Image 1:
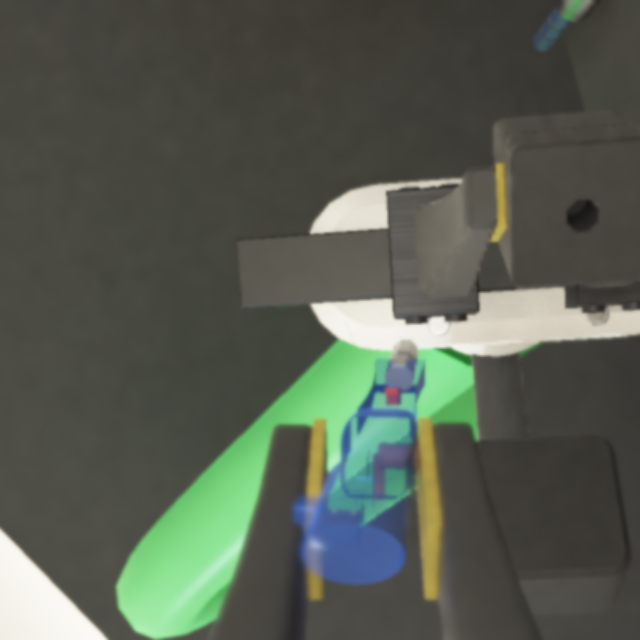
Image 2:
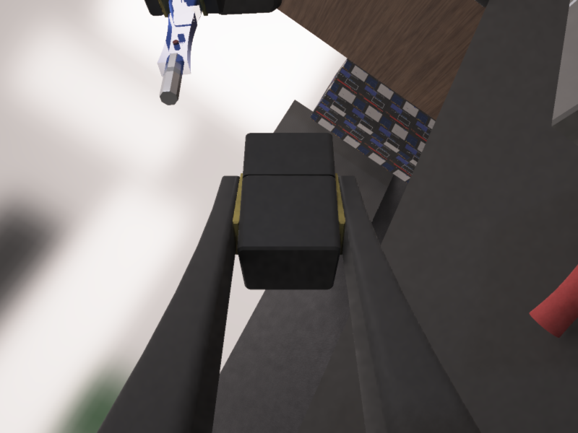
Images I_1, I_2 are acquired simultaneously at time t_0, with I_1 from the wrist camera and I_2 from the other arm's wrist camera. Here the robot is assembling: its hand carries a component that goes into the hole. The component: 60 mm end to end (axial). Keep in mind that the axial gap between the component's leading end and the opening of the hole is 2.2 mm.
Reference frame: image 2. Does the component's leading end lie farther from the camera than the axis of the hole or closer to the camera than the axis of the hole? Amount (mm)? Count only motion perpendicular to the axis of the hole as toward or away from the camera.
closer, 11.2 mm
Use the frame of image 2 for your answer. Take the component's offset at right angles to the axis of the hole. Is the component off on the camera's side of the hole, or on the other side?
the camera's side
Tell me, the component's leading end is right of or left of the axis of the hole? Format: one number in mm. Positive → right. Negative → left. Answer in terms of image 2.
-25.1
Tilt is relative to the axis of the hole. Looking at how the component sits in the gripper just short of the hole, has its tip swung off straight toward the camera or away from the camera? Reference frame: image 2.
Its tip has swung 6° toward the camera.
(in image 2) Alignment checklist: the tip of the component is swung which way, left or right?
right
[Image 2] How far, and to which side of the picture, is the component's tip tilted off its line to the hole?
2° to the right
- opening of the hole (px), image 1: (583, 216)
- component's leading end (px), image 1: (406, 351)
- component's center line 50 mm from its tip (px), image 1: (366, 501)
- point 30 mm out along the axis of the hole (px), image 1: (634, 284)
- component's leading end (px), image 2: (168, 98)
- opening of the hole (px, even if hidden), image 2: (289, 159)
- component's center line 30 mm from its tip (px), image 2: (183, 19)
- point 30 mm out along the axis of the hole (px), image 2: (289, 68)
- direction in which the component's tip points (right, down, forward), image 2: [0.06, 0.78, -0.62]
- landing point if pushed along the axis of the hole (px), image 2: (167, 106)
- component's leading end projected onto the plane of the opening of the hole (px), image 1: (406, 345)
